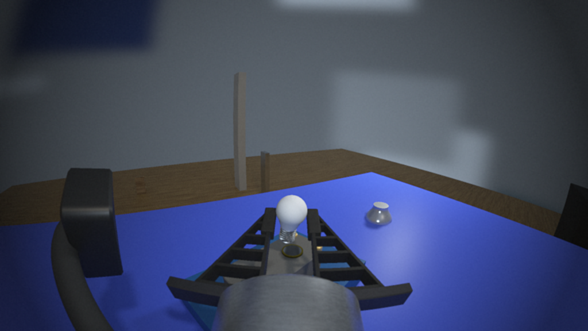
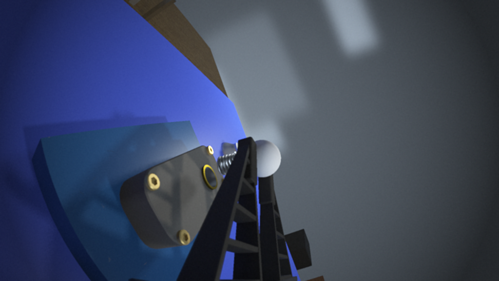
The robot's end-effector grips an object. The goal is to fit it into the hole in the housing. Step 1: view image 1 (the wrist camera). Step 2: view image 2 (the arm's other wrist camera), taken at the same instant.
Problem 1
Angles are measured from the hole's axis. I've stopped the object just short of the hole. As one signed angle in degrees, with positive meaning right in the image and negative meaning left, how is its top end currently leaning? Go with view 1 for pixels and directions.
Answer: 7°

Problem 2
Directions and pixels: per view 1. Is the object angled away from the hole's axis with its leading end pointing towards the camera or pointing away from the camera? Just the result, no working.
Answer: Away

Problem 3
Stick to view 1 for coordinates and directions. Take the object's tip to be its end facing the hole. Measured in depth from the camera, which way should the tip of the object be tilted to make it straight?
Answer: Toward the camera

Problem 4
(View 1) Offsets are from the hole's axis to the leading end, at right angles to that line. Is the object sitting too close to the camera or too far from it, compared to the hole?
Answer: Too far

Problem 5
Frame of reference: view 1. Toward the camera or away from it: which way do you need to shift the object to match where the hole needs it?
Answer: Toward
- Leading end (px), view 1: (286, 238)
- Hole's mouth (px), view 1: (292, 250)
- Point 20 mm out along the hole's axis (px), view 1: (293, 227)
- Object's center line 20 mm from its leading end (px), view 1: (290, 216)
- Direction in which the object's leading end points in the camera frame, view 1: [-0.15, 0.91, 0.38]
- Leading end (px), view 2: (220, 166)
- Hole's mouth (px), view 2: (210, 176)
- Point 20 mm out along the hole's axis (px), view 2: (239, 165)
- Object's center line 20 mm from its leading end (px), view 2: (253, 160)
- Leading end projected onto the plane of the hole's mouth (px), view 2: (206, 171)
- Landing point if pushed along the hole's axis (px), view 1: (286, 249)

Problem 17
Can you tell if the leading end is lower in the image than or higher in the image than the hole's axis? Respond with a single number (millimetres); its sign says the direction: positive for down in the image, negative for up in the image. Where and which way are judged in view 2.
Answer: -4.0

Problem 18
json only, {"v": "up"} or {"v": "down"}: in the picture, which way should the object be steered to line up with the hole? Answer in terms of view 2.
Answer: {"v": "down"}

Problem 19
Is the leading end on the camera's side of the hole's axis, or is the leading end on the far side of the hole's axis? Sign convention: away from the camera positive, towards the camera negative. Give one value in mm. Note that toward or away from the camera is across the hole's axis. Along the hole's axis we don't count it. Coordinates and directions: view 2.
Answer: -2.7
